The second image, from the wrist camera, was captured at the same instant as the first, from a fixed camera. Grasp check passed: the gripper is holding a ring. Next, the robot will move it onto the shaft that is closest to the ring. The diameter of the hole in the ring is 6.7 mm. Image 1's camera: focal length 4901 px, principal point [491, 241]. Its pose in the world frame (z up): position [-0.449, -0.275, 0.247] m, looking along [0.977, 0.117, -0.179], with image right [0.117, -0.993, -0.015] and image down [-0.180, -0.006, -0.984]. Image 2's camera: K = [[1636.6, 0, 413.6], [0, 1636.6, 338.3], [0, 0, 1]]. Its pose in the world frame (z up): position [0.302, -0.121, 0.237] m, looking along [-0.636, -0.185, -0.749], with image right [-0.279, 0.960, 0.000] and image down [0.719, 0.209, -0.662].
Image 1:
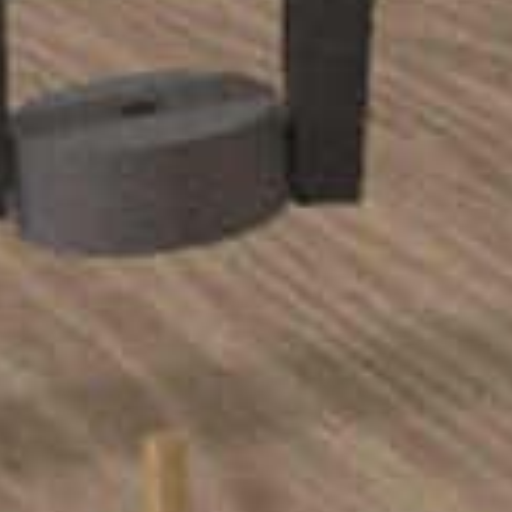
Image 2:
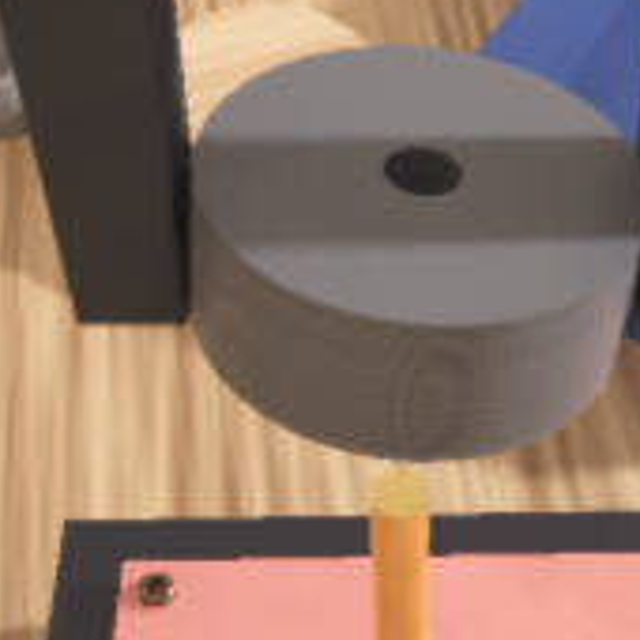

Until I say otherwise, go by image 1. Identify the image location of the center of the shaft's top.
[166, 437]

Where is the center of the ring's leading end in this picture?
[153, 214]

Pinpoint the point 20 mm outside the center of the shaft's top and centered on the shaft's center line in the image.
[163, 294]

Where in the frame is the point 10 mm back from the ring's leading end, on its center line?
[145, 145]

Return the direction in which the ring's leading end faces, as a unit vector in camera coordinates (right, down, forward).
[0.09, 0.95, 0.30]

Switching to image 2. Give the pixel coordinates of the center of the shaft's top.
[399, 493]

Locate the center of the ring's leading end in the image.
[406, 308]

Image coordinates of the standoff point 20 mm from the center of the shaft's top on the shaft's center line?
[397, 368]

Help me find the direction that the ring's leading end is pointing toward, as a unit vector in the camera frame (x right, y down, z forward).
[-0.10, 0.74, 0.67]

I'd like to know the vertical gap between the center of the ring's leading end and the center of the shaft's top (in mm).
30.8 mm

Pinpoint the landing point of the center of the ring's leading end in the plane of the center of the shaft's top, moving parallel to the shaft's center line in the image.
[407, 510]

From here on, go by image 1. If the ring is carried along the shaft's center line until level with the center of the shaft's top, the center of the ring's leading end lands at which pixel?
[159, 434]

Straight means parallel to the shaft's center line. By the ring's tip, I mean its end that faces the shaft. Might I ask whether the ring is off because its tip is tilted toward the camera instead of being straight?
No

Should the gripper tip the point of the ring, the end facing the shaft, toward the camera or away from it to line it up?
Toward the camera

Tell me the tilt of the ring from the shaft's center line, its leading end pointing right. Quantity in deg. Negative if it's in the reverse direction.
5

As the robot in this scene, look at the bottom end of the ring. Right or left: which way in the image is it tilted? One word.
right

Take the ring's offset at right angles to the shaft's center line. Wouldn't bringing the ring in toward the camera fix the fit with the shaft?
Yes

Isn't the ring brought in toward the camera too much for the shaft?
No
